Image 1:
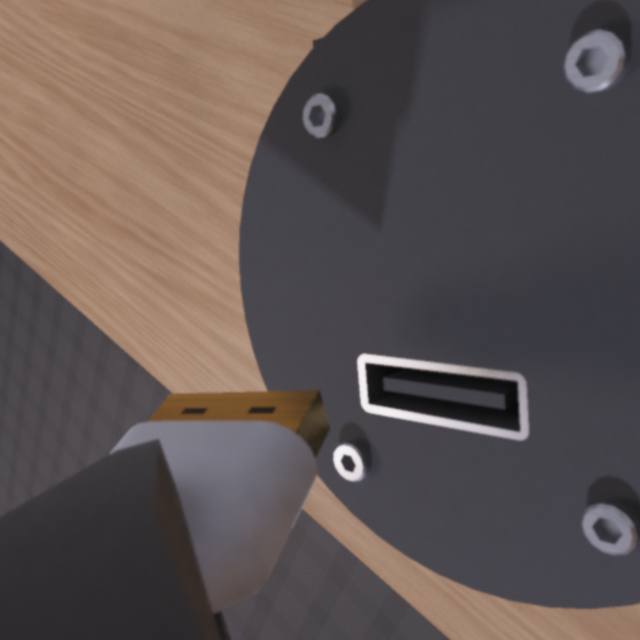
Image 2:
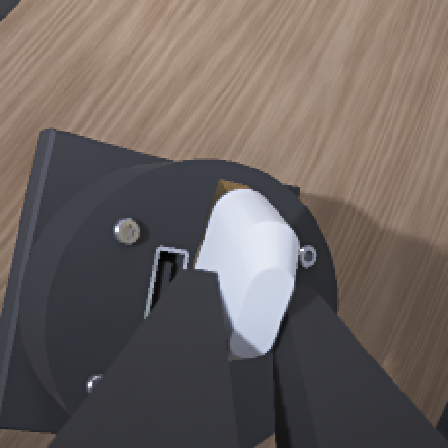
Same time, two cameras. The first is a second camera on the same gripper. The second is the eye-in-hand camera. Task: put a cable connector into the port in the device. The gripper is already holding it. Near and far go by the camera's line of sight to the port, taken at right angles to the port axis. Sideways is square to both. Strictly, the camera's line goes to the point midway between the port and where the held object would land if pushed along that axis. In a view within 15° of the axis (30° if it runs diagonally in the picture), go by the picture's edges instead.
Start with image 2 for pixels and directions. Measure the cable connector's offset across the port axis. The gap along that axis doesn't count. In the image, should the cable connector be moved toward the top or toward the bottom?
Bottom
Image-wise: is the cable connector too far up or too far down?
Too far up
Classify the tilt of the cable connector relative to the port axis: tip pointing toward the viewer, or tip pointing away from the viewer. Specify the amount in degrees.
Away, 15 degrees
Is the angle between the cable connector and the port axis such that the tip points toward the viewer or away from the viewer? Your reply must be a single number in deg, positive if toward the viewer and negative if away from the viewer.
-15
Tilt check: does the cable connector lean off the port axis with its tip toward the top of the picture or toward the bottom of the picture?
Up
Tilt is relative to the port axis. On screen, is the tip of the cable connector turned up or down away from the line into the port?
up
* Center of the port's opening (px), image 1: (435, 393)
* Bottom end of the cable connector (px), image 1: (247, 409)
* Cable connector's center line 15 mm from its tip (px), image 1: (196, 485)
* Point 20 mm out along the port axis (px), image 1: (321, 441)
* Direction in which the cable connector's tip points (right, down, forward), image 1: [0.46, -0.46, 0.76]
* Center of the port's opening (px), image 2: (164, 300)
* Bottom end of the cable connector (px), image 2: (217, 232)
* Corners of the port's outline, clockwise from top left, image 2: (159, 250), (185, 254), (169, 348), (143, 346)
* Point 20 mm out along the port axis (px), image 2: (217, 317)
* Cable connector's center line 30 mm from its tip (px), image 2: (259, 310)
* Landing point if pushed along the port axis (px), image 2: (176, 228)
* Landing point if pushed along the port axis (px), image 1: (334, 378)
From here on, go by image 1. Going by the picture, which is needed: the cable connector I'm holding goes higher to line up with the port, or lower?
lower
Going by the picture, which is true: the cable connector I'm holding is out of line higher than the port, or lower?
higher
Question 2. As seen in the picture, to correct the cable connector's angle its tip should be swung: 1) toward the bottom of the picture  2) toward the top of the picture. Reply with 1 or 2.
1
